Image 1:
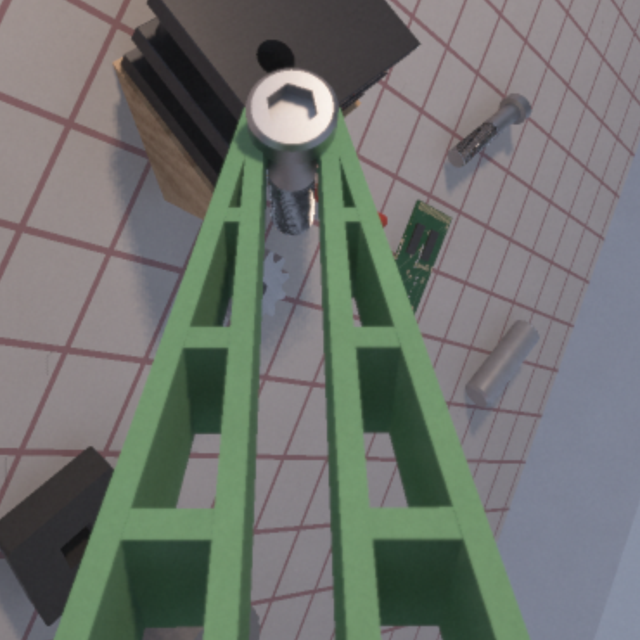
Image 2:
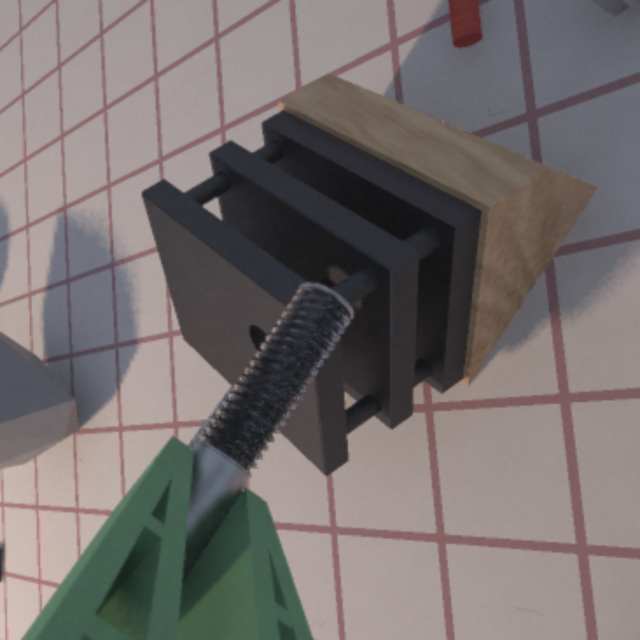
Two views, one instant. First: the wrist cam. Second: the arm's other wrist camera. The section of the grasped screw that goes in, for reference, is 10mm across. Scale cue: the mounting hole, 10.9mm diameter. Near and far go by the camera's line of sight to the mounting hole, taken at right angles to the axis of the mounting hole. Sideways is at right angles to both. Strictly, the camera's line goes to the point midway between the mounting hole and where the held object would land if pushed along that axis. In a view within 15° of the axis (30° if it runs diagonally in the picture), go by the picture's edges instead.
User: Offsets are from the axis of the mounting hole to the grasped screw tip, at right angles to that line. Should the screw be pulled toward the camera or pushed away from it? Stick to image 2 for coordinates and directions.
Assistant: pushed
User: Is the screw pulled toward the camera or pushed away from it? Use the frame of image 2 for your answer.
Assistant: pulled
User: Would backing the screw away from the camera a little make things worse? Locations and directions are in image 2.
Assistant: No
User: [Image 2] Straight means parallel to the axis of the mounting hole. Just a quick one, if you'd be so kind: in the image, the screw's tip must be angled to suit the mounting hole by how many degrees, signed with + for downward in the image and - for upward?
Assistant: +22°
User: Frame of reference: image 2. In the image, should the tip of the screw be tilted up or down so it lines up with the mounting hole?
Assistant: down
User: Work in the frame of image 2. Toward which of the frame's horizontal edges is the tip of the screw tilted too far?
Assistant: Toward the top edge
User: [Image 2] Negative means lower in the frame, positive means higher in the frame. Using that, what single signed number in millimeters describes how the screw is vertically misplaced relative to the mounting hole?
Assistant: +0.8 mm
